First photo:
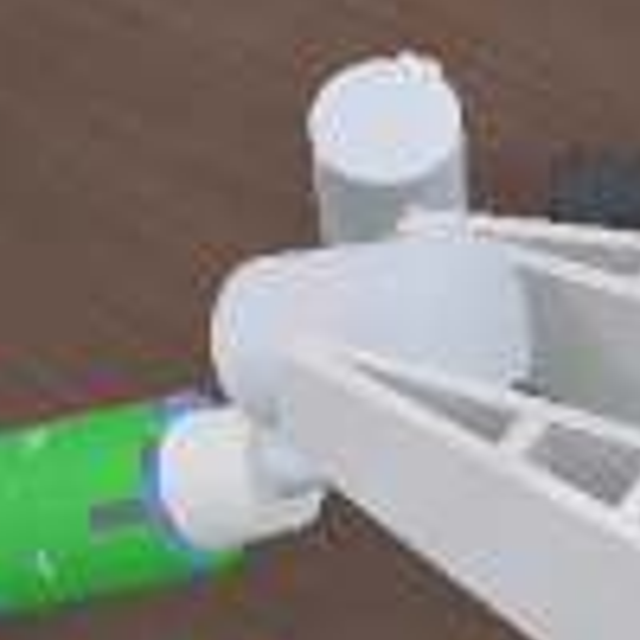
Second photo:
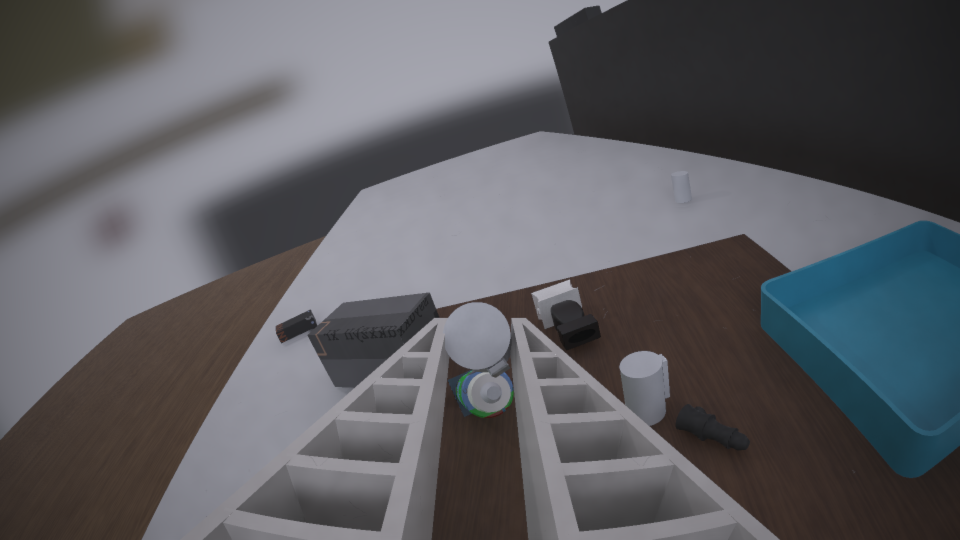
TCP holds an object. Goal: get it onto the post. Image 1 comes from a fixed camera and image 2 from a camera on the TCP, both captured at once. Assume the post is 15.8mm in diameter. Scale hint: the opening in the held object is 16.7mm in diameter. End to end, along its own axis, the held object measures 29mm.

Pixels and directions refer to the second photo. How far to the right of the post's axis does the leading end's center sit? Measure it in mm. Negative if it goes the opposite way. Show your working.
Leading end at (484, 345), post at (493, 393)
Gap along the axis ≈ 1.7 mm
Pushed straight on, it lands at (484, 345)
Its miss has a component of 9.1 px to the left
Scale that way ≈ 2.9 px/mm
Offset = 9.1 / 2.9 = 3.1 mm
Answer: -3.1

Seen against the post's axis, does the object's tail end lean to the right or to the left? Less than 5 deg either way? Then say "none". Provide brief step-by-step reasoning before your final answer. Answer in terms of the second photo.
Leading end at (484, 345)
20 mm back along its center line: (479, 339)
If it were straight, that would be at (491, 339)
The difference has a component of 11.8 px to the left
At about 3.36 px/mm, that's 11.8 / 3.36 = 3.5 mm
Its tail end leans asin(3.5 / 20) = 10° that way, so its leading end points to the right
Answer: left

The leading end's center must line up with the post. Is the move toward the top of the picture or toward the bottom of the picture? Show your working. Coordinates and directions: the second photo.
Leading end at (484, 345), post at (493, 393)
Gap along the axis ≈ 1.7 mm
Pushed straight on, it lands at (484, 345)
Its miss has a component of 47.2 px toward the top of the picture
Scale that way ≈ 2.89 px/mm
Offset = 47.2 / 2.89 = 16.3 mm
Answer: down
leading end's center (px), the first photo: (273, 343)
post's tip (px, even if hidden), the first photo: (340, 452)
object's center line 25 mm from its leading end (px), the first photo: (437, 323)
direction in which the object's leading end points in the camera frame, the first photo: [-0.71, 0.10, 0.69]
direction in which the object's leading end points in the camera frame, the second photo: [0.09, 0.26, 0.96]
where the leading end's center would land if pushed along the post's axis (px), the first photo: (260, 345)

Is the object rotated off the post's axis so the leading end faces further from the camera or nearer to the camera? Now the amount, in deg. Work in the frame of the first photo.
further, 9 deg

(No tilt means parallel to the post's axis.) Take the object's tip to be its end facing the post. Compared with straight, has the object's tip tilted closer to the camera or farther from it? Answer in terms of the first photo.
Farther from the camera.
